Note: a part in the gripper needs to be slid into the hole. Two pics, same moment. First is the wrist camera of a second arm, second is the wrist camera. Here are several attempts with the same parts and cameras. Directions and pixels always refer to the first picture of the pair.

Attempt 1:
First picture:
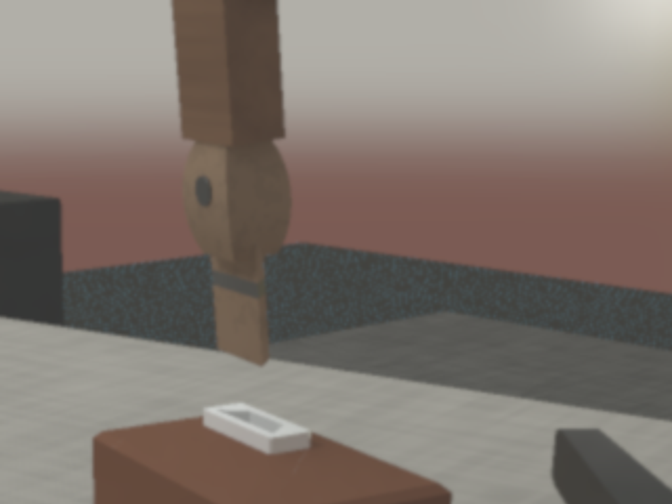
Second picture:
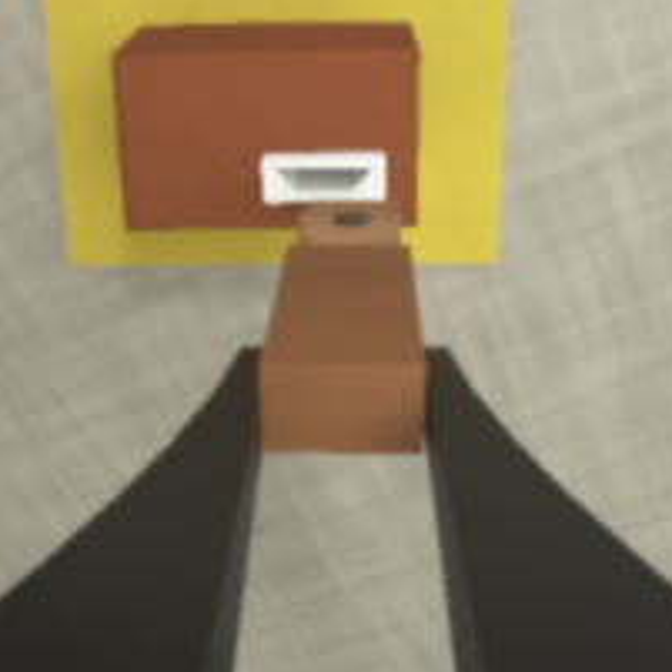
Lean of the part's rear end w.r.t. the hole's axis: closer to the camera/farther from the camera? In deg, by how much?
Closer, 4 degrees

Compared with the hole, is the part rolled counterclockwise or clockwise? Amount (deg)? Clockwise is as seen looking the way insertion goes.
0 degrees

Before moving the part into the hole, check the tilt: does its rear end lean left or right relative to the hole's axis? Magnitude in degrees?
Left, 4 degrees

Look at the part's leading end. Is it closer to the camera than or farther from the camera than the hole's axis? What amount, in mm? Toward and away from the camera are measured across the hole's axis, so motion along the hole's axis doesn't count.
Farther, 6 mm
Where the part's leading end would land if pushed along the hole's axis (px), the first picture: (246, 412)
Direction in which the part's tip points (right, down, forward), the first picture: [0.08, 0.96, 0.27]

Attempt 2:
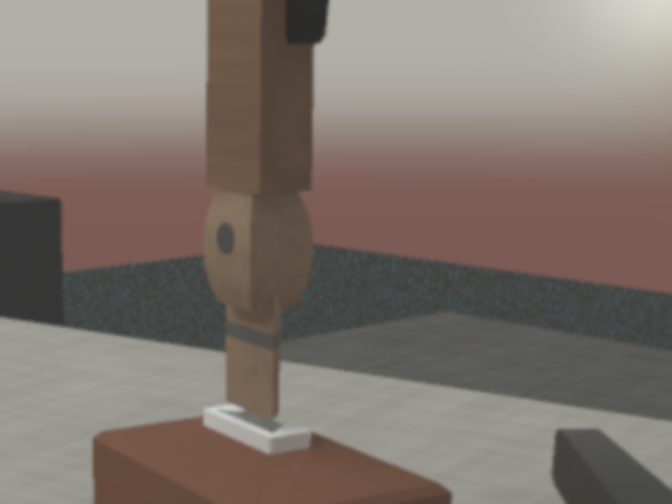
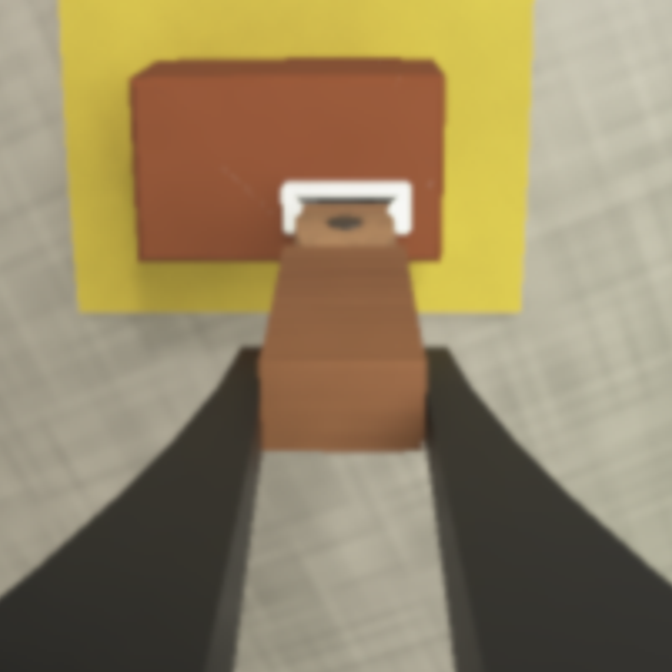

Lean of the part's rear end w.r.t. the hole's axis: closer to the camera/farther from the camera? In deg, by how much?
0 degrees

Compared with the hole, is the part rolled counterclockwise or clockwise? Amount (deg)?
0 degrees

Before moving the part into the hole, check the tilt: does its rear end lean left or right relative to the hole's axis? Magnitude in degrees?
0 degrees

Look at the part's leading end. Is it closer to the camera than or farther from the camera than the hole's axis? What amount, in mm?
0 mm
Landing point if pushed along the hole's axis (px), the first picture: (255, 419)
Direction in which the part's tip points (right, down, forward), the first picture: [0.01, 0.98, 0.21]

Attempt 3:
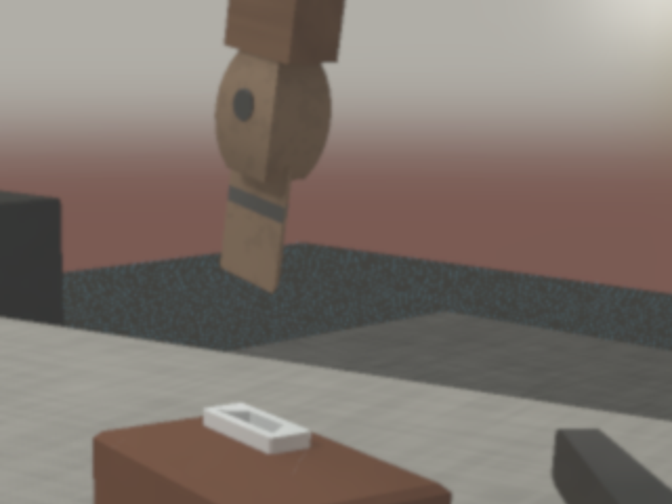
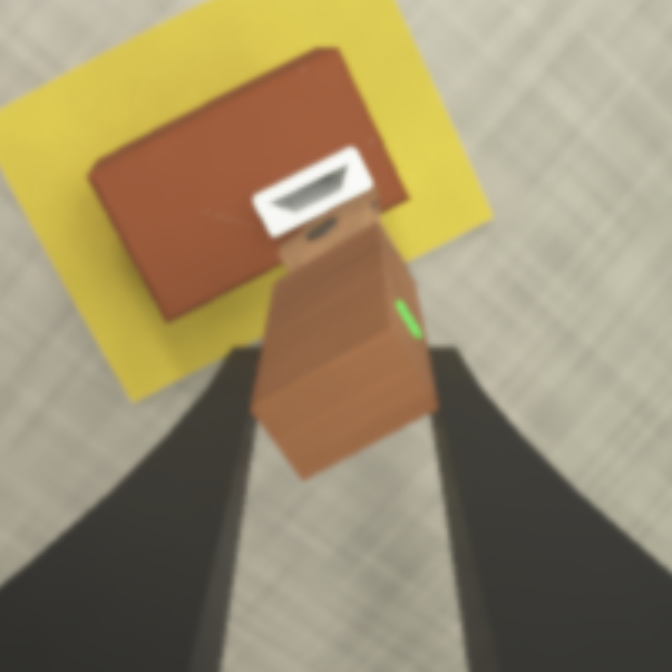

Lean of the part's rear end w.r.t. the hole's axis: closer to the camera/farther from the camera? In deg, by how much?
Closer, 9 degrees

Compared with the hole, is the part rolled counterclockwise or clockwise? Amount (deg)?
Counterclockwise, 6 degrees

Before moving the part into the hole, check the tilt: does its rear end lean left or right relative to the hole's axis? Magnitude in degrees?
Right, 6 degrees

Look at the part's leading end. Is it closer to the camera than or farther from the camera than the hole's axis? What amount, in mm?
Farther, 2 mm
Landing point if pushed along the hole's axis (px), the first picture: (252, 416)
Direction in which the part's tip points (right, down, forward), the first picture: [-0.09, 0.93, 0.35]

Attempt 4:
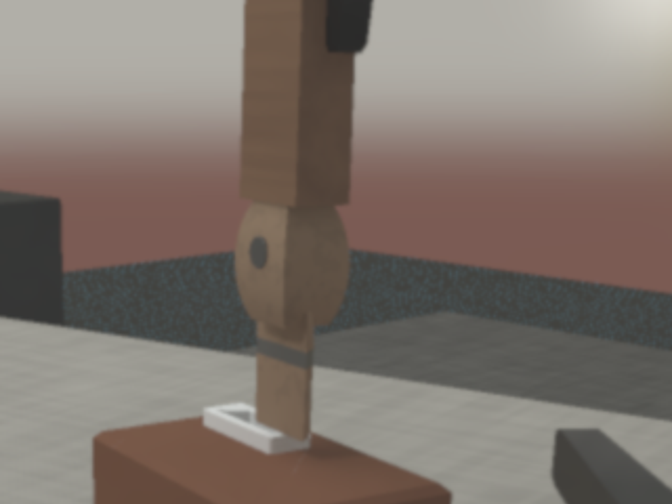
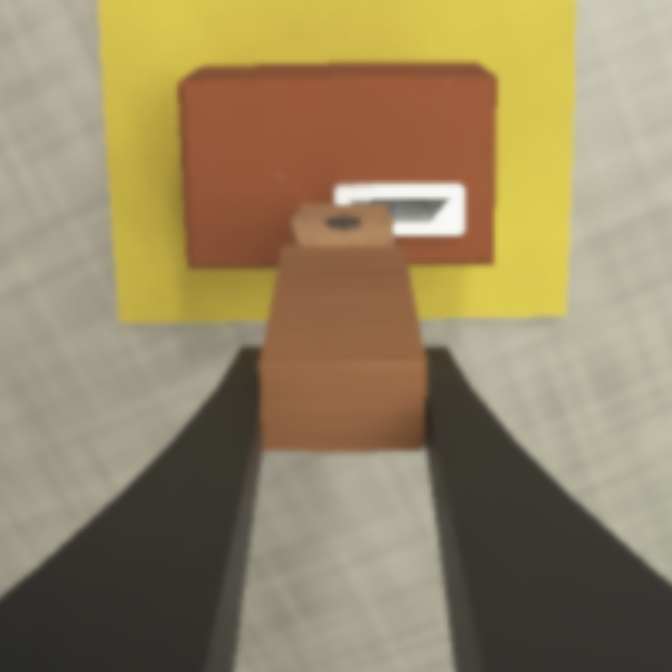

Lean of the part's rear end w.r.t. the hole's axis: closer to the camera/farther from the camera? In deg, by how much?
Farther, 1 degree

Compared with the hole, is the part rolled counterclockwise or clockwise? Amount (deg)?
Clockwise, 1 degree

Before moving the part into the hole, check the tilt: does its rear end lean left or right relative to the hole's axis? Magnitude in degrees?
Right, 1 degree

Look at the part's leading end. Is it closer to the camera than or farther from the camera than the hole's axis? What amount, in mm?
Closer, 9 mm
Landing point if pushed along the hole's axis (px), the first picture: (286, 432)
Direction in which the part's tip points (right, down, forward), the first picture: [-0.01, 0.98, 0.19]

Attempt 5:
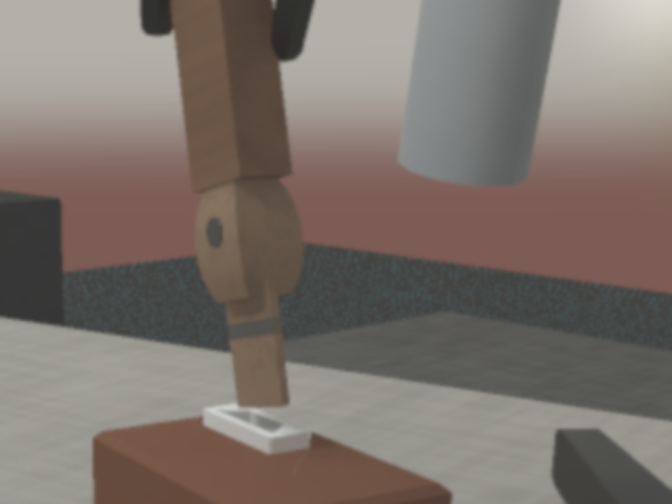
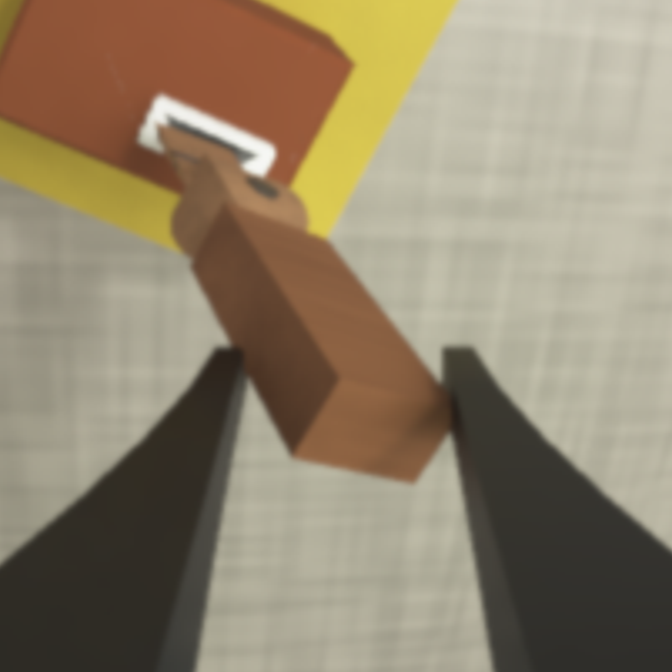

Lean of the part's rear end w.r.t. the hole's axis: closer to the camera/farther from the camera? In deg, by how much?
Farther, 12 degrees

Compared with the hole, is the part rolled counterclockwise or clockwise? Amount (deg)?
Clockwise, 1 degree

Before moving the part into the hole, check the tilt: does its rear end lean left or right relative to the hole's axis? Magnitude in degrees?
Left, 7 degrees

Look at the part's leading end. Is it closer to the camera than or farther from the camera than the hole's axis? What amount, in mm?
Closer, 3 mm
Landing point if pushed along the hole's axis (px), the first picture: (267, 424)
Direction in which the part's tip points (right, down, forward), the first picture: [0.11, 0.99, -0.02]
